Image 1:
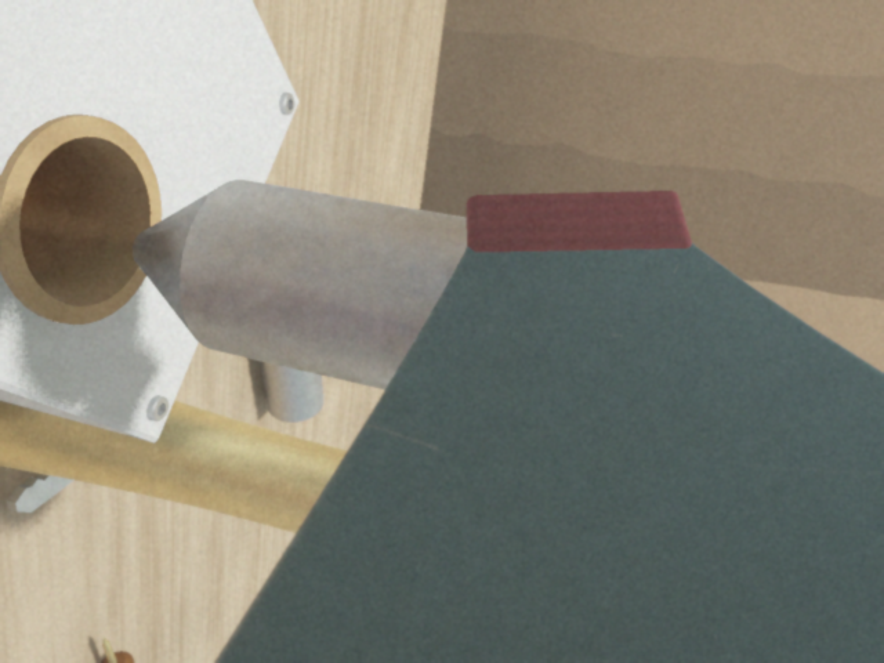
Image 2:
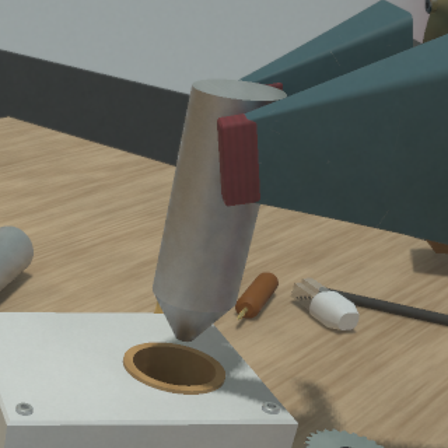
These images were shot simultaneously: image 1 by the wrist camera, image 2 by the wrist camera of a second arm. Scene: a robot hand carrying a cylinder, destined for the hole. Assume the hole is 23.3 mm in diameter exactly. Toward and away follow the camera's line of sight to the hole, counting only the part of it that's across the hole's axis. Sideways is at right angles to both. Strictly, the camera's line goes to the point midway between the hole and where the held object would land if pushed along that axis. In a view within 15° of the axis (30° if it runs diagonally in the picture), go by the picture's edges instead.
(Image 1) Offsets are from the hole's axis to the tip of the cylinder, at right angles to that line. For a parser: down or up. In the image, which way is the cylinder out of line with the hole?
down
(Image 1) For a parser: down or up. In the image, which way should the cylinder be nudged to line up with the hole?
up
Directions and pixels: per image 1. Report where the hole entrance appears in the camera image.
[93, 223]
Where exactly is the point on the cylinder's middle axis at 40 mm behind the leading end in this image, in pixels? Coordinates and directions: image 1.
[426, 305]
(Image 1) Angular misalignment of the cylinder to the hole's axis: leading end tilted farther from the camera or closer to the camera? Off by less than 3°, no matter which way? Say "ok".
ok
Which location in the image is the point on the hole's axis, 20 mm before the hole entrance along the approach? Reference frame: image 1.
[222, 249]
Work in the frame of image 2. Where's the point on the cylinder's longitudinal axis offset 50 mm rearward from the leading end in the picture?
[222, 166]
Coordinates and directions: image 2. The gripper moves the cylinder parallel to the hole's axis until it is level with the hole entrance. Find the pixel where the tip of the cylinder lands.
[178, 363]
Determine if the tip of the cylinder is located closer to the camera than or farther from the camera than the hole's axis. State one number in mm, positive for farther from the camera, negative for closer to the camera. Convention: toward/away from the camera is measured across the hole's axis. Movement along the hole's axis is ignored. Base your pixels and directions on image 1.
0
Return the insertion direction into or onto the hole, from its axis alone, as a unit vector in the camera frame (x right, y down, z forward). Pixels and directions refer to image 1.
[-0.96, -0.21, 0.19]
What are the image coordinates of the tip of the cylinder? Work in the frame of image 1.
[145, 248]
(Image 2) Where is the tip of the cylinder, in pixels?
[184, 337]
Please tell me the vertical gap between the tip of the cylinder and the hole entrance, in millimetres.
8 mm
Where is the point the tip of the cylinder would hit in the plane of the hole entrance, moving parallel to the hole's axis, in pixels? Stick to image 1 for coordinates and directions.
[92, 237]
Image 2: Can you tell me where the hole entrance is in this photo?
[174, 365]
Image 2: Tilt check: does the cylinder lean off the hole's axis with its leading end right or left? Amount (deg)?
0°
